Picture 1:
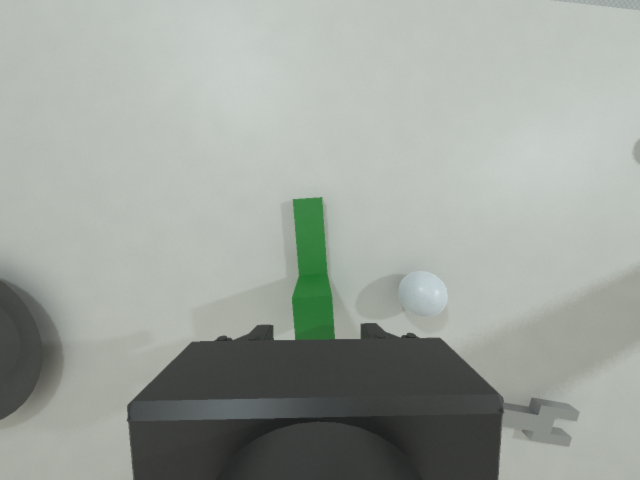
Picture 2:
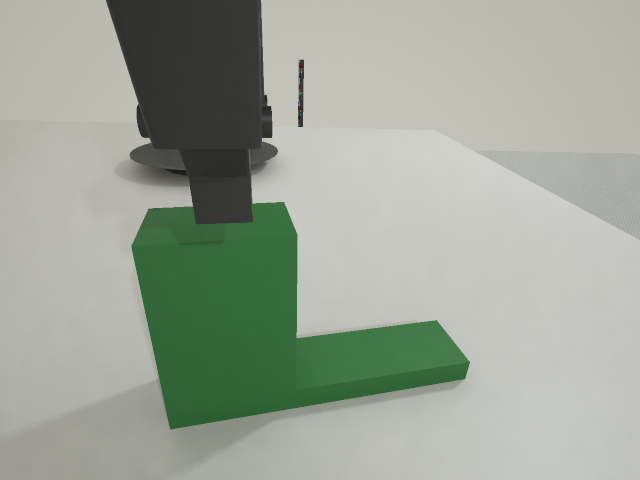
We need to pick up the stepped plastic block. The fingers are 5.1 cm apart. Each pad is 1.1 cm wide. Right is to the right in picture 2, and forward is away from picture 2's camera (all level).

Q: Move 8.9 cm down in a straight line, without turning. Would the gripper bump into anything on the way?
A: Yes.
